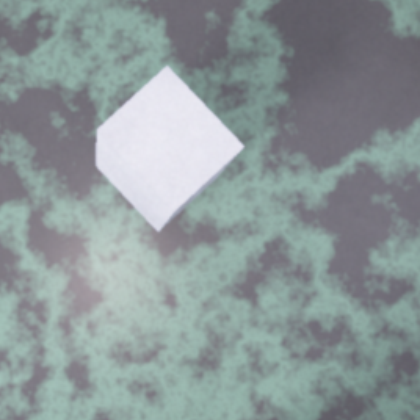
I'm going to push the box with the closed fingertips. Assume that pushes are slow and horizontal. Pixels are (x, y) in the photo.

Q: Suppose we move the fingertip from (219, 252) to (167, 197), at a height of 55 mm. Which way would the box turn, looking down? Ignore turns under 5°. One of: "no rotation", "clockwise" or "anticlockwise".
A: clockwise
